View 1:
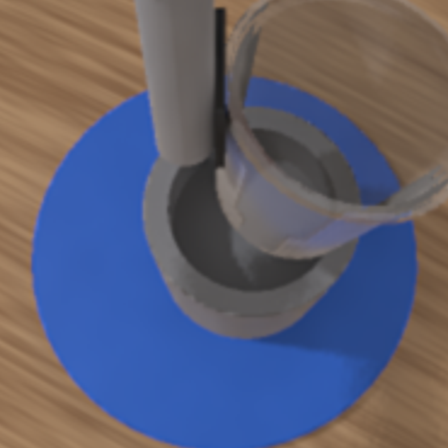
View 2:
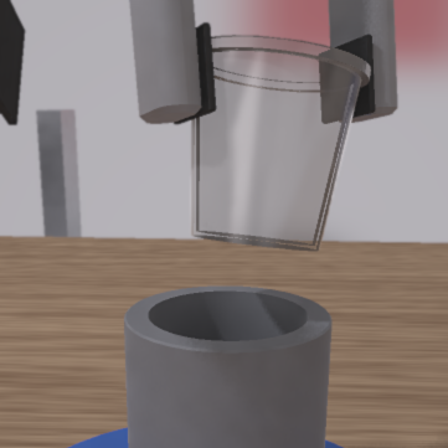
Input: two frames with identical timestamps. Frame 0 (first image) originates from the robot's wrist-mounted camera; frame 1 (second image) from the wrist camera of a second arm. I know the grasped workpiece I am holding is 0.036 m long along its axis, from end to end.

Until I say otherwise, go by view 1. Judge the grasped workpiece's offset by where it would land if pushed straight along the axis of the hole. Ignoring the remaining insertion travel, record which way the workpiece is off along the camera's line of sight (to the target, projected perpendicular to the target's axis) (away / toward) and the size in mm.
Away, 1.6 mm

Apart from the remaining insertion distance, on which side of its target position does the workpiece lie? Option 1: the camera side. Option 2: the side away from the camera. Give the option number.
2

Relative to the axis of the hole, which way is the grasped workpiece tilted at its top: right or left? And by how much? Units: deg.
8.1° right

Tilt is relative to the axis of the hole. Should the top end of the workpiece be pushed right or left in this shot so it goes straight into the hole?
Left.

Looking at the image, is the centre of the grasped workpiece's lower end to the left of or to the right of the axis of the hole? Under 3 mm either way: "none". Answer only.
Right

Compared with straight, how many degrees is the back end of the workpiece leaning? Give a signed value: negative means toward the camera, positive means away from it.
+7.6°

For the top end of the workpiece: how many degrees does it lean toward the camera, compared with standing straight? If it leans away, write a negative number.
-7.6°
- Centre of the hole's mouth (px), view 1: (253, 207)
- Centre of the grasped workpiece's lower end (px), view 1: (291, 186)
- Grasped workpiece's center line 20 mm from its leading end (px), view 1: (325, 138)
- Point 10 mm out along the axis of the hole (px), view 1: (255, 193)
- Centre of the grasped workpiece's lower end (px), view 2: (254, 242)
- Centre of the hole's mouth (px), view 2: (228, 313)
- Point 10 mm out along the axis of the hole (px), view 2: (228, 265)
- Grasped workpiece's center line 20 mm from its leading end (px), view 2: (267, 143)
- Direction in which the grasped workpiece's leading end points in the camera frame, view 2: [-0.12, 0.99, 0.12]
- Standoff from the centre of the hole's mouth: 14.2 mm
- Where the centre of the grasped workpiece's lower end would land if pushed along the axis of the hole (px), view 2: (253, 309)
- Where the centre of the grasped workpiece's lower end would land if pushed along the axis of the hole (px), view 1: (284, 206)

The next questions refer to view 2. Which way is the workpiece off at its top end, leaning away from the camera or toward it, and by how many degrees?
Away from the camera, 9.4°

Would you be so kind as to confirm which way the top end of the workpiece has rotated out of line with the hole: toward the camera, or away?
Away
